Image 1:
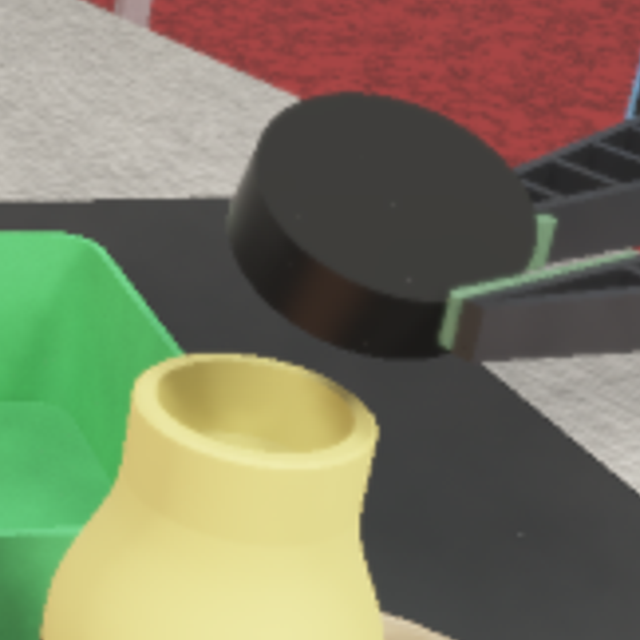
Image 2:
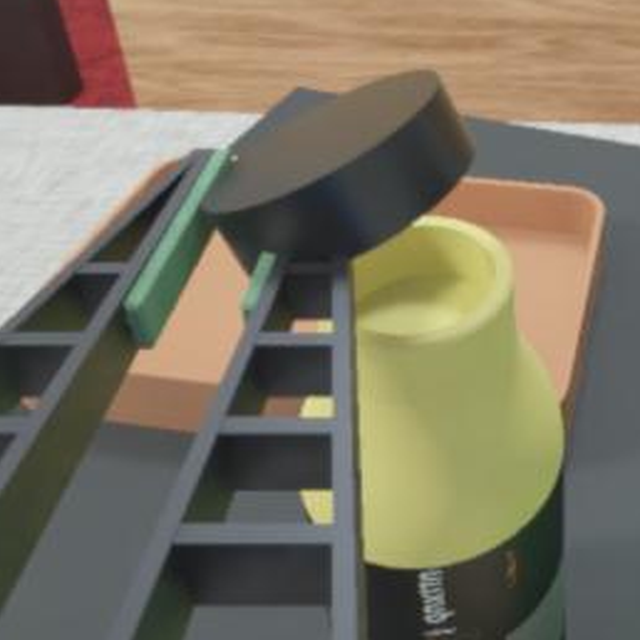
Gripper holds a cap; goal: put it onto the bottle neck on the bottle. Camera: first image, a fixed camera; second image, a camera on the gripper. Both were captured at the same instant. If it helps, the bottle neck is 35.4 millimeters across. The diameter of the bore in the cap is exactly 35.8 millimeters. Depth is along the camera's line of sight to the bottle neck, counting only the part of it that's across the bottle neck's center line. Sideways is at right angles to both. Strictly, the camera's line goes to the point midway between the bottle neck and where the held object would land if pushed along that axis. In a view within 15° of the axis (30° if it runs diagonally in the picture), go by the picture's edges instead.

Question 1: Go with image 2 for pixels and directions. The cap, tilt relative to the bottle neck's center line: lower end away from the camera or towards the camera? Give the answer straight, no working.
towards
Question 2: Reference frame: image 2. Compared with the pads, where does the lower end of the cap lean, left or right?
right
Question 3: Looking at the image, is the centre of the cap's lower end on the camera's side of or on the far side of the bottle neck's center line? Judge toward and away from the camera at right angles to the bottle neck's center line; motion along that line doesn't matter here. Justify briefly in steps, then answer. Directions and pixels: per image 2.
Image 2: lower end at (362, 203), bottle neck at (414, 275)
Image 1: lower end at (362, 252), bottle neck at (254, 404)
Let g be the gap along the axis, d the offset away from image 2's camera, and s the offset to the right in image 2
s ≈ -6.9 mm
In image 2 it looks 12.1 mm out along the axis: 0.76 g + 0.65 d + 0.02 s = 12.1
In image 1 it looks 24.3 mm out along the axis: 0.9 g - 0.38 d + 0.21 s = 24.3
Solving: g = 24.5 mm, d = -9.8 mm
Answer: camera's side
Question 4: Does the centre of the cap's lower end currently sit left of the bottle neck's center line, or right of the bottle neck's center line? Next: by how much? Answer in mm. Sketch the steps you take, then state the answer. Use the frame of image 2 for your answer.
Lower end at (362, 203), bottle neck at (414, 275)
Gap along the axis ≈ 24.5 mm
Pushed straight on, it lands at (378, 320)
Its miss has a component of 41.0 px left
Scale that way ≈ 5.9 px/mm
Offset = 41.0 / 5.9 = 6.9 mm
Answer: 6.9 mm left
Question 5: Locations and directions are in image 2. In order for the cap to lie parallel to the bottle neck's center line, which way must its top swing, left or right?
right
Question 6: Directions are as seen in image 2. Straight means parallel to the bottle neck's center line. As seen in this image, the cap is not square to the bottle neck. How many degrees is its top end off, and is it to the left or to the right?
21 degrees, to the left
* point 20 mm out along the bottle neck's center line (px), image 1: (277, 280)
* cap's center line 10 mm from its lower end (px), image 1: (388, 204)
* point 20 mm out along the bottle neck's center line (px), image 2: (404, 184)
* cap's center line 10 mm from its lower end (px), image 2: (331, 149)
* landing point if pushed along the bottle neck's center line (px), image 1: (331, 403)
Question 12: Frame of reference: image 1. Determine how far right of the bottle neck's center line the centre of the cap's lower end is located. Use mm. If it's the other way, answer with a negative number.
10.7
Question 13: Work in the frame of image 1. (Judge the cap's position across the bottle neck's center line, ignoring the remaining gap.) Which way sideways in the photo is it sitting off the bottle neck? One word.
right
